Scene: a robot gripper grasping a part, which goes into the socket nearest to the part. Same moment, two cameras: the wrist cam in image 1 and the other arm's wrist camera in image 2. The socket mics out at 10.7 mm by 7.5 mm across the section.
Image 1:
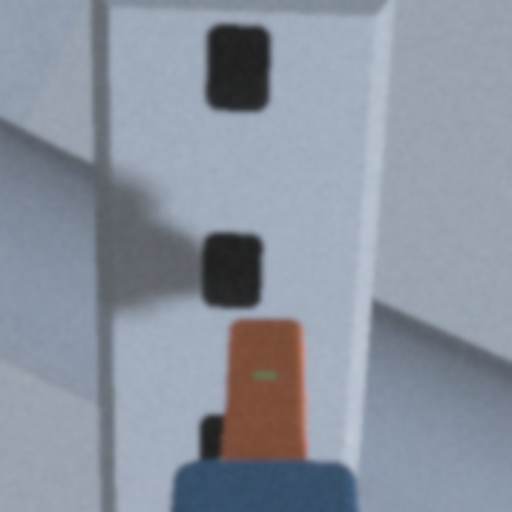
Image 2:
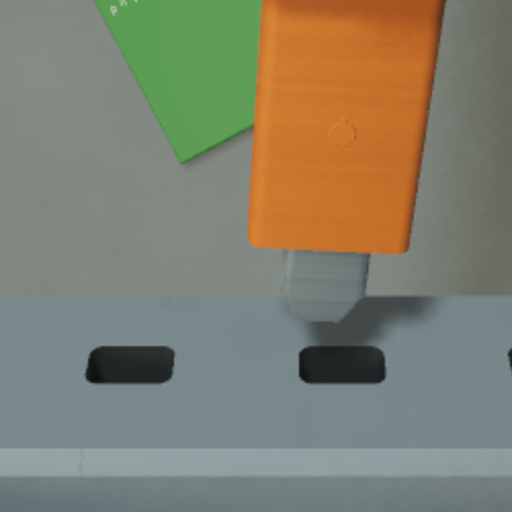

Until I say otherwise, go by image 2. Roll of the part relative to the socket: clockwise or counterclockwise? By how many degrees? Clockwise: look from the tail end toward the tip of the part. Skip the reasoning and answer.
Counterclockwise, 2°
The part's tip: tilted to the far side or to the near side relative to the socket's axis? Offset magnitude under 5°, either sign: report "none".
none
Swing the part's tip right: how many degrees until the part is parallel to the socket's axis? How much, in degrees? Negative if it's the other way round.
4
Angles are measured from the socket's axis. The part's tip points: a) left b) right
a
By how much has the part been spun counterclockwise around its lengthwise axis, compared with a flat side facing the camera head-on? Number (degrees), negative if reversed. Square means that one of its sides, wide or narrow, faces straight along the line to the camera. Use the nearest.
6
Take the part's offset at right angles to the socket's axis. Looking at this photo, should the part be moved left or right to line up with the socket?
It should be moved right.
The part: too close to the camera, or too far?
Too close
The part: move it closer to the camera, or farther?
Farther
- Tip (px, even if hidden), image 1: (266, 342)
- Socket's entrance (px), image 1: (232, 271)
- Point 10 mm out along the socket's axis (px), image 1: (232, 313)
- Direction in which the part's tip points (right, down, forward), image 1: [-0.02, -0.50, 0.86]
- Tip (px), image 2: (318, 312)
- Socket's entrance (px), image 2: (342, 364)
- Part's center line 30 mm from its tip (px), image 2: (344, 76)
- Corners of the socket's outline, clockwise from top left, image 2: (298, 346), (383, 346), (387, 384), (299, 384)
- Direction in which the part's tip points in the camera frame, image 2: [-0.08, 0.82, 0.57]
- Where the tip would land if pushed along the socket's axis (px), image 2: (317, 385)
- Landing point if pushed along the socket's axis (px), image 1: (265, 294)
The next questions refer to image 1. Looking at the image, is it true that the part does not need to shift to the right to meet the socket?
Yes
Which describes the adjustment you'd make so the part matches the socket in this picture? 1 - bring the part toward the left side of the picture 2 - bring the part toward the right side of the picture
1
